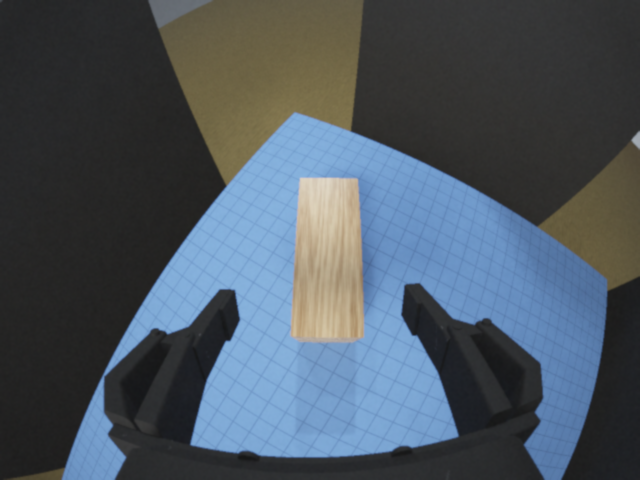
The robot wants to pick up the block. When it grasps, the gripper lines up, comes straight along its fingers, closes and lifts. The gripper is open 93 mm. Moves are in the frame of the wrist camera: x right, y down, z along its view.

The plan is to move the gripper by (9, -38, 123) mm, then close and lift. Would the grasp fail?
No

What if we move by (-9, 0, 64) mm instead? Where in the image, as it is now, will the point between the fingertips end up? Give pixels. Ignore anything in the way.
(308, 285)

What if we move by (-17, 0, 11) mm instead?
(291, 299)

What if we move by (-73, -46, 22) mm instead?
(209, 223)

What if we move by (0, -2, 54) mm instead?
(320, 284)

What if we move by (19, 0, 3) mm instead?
(353, 302)

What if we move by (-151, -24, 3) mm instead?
(106, 256)

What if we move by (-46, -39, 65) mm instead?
(262, 235)

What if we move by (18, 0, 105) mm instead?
(339, 277)
